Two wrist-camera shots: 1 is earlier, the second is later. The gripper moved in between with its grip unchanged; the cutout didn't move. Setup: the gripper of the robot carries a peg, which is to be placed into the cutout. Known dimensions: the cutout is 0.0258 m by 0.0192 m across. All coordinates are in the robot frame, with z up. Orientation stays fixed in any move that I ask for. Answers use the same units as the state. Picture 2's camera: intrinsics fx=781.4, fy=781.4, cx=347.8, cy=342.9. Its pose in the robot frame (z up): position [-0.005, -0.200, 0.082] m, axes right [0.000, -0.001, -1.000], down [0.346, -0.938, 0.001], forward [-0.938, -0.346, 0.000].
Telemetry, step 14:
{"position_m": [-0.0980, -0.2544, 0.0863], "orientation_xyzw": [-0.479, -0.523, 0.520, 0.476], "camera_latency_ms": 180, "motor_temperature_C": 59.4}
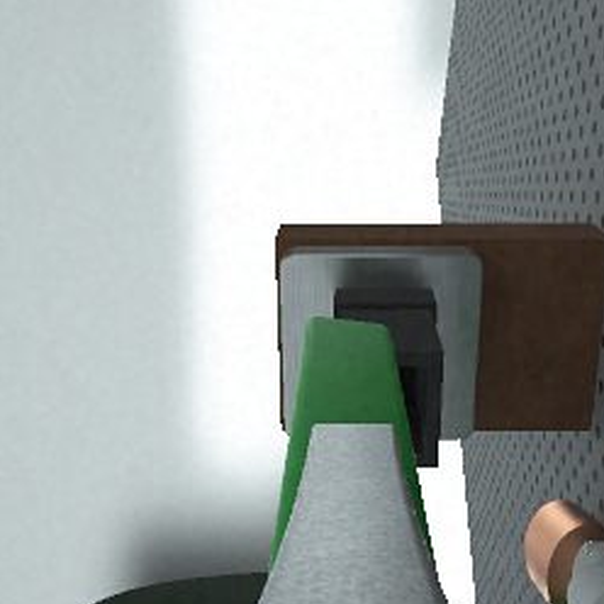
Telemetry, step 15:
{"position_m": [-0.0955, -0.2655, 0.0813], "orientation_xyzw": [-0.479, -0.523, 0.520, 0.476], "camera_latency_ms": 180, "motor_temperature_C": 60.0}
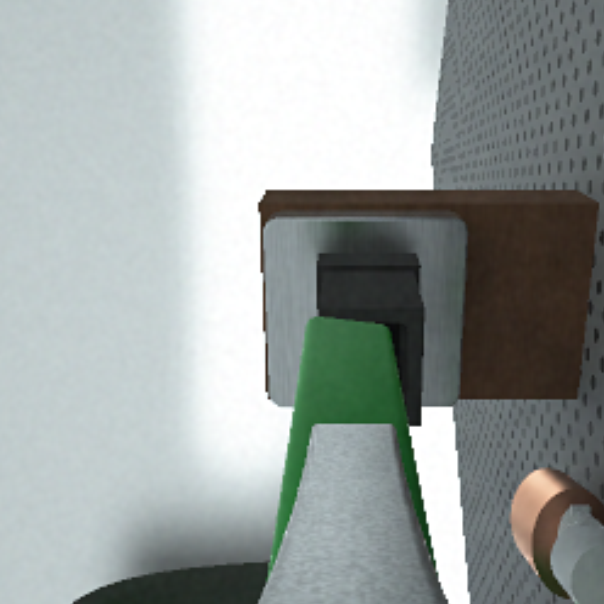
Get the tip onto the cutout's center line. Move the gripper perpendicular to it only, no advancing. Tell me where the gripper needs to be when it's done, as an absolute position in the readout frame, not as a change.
[-0.0955, -0.2753, 0.0739]
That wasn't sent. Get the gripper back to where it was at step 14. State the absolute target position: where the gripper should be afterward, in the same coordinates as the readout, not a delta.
[-0.0980, -0.2544, 0.0863]
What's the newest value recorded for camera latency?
180 ms
